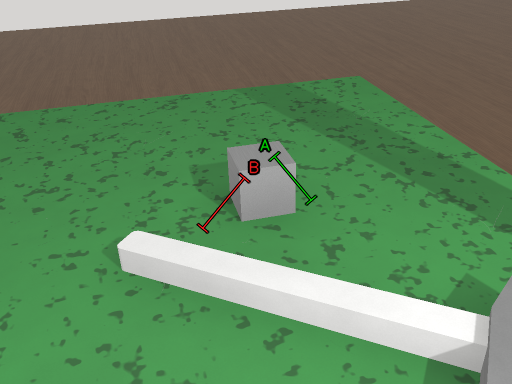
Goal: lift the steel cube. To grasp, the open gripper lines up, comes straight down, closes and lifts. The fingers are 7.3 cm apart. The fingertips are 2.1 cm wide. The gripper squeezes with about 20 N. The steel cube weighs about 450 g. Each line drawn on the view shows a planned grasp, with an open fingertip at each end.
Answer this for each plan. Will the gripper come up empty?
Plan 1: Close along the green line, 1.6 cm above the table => No
